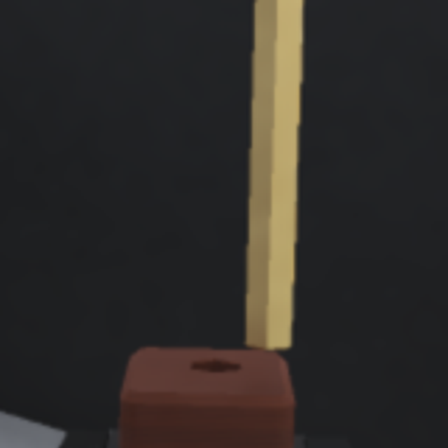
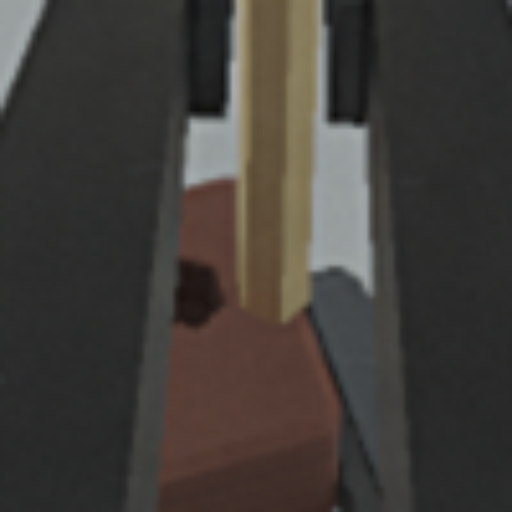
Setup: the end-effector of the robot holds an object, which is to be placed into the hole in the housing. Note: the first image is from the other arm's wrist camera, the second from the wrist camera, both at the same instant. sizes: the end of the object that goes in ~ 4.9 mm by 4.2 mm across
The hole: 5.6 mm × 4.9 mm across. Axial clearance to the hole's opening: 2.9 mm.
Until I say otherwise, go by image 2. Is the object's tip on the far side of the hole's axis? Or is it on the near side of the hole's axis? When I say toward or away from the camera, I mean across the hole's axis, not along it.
near side

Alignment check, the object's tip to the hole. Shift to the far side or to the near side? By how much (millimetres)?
1.6 mm to the far side

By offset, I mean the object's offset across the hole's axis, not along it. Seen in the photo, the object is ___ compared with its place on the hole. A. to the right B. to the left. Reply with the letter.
A

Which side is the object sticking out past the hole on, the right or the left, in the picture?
right

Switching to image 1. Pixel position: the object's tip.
(268, 345)

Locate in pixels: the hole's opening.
(215, 365)

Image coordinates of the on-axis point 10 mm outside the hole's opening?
(217, 267)

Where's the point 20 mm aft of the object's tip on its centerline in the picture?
(275, 139)

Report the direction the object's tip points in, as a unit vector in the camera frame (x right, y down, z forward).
[-0.01, 0.98, 0.19]

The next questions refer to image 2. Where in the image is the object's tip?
(273, 293)

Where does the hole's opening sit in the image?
(185, 292)

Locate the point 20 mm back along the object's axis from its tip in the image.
(276, 128)

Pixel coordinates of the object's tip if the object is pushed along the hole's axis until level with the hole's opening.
(272, 315)

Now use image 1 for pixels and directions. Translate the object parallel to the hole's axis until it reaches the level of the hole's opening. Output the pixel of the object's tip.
(267, 375)
